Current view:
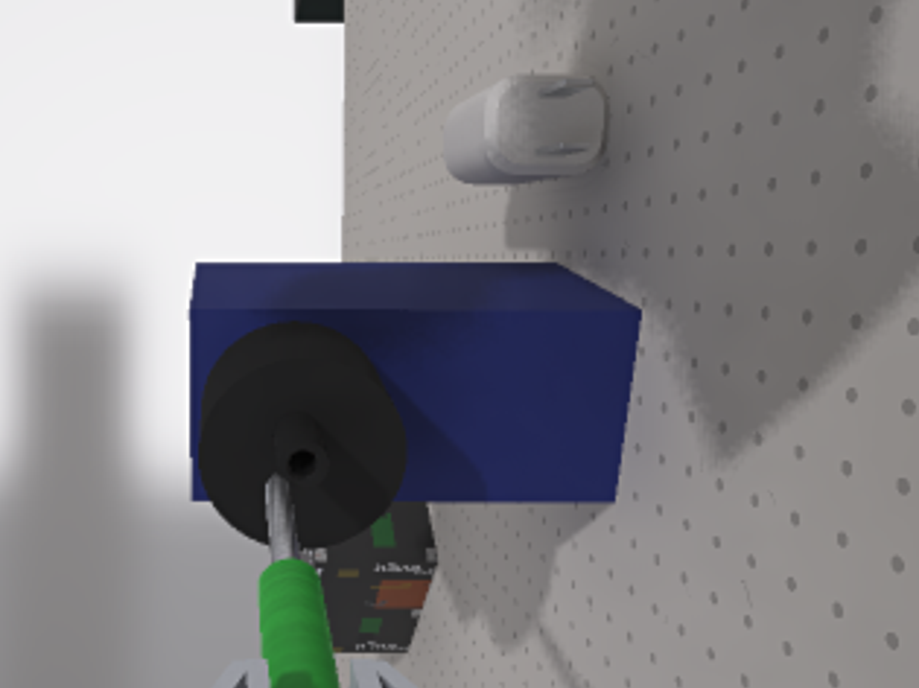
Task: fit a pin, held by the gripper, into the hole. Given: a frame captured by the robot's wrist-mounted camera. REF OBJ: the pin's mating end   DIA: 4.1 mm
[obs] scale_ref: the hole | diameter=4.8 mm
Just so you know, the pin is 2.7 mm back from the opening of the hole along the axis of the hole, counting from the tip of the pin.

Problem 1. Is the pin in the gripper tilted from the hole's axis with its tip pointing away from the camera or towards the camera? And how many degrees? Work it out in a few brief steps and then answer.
Tip at (275, 473)
50 mm back along its center line: (298, 661)
If it were straight, that would be at (300, 661)
The difference has a component of 0.3 px towards the camera
At about 7.52 px/mm, that's 0.3 / 7.52 = 0.0 mm
Its rear end leans asin(0.0 / 50) = 0° that way
Answer: 0°
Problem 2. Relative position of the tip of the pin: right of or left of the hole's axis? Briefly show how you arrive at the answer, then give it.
Tip at (275, 473), hole at (303, 465)
Gap along the axis ≈ 2.7 mm
Pushed straight in, it lands at (274, 466)
Its miss has a component of 28.8 px left
Scale that way ≈ 5.87 px/mm
Offset = 28.8 / 5.87 = 4.9 mm
Answer: left
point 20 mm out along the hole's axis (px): (315, 521)
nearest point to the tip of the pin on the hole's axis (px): (305, 471)
